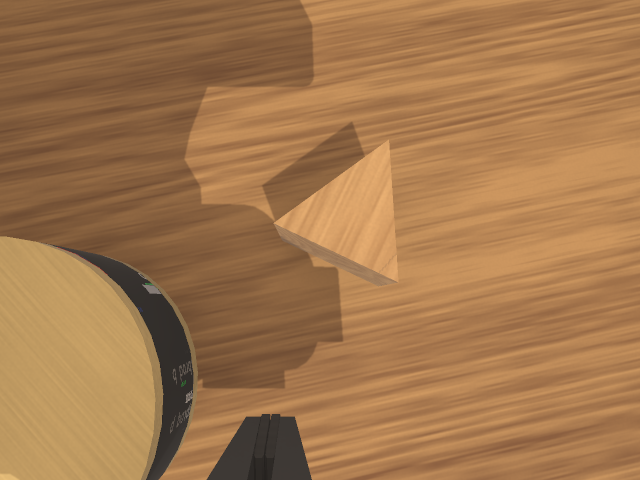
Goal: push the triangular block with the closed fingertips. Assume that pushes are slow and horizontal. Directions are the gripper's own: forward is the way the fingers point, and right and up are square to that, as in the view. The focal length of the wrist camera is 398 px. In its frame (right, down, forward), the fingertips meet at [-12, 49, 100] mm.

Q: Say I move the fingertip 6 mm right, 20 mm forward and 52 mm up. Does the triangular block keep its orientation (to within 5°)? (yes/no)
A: no
